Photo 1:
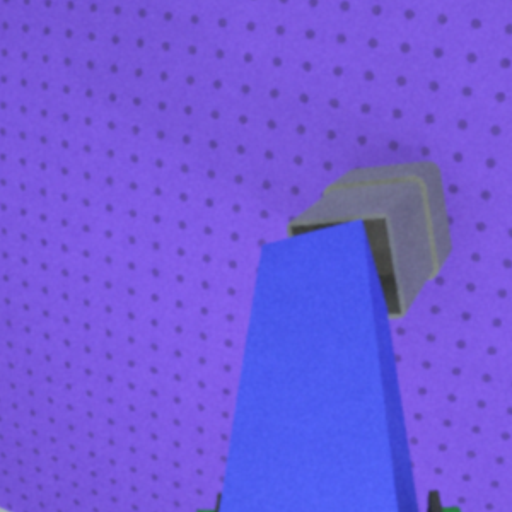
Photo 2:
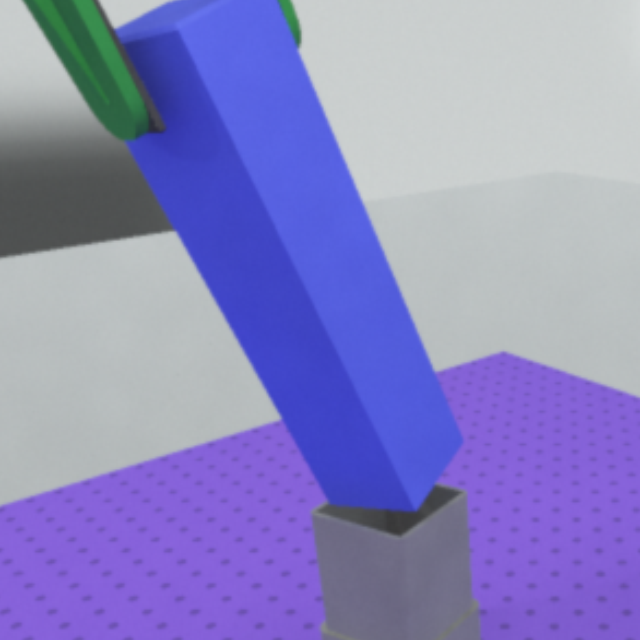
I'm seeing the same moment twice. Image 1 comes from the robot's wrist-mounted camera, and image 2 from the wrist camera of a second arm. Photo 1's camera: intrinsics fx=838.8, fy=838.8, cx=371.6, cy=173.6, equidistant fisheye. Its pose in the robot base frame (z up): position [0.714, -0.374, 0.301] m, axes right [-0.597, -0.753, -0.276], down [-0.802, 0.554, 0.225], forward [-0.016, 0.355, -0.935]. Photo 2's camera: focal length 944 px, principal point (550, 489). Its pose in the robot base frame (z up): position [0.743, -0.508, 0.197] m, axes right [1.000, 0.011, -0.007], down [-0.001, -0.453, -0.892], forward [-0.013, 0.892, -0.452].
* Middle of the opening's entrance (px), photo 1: (345, 270)
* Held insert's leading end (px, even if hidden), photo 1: (325, 275)
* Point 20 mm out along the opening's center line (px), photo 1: (324, 292)
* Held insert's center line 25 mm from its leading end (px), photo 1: (325, 313)
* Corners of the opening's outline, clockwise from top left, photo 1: (290, 226), (385, 217), (401, 313), (308, 318)
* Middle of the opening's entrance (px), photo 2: (390, 501)
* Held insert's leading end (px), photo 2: (399, 475)
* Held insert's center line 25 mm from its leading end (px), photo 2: (366, 408)
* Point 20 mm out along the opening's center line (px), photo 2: (384, 440)
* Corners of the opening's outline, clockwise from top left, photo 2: (314, 511), (381, 470), (462, 492), (400, 536)
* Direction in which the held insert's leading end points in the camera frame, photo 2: [0.27, 0.75, 0.61]
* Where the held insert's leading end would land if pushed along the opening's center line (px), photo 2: (401, 496)
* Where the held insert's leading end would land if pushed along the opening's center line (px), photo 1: (332, 268)

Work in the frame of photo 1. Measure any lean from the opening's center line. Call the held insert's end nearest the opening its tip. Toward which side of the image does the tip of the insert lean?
Left

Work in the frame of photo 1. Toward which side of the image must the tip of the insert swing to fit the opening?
Right

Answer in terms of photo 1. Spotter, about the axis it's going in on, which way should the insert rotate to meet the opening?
Clockwise

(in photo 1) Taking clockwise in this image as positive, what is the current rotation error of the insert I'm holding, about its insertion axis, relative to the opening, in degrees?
-4°

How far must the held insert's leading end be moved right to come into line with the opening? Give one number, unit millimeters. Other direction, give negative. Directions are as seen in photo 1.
4

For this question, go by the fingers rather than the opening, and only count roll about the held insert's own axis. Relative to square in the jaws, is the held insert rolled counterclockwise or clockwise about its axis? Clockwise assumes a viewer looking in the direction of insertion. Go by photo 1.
Counterclockwise

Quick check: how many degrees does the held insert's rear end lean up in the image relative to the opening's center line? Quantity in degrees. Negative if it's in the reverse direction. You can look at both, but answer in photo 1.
-5

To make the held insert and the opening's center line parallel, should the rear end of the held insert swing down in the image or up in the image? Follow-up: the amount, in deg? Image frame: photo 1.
5° up

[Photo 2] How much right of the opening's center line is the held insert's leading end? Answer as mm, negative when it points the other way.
3
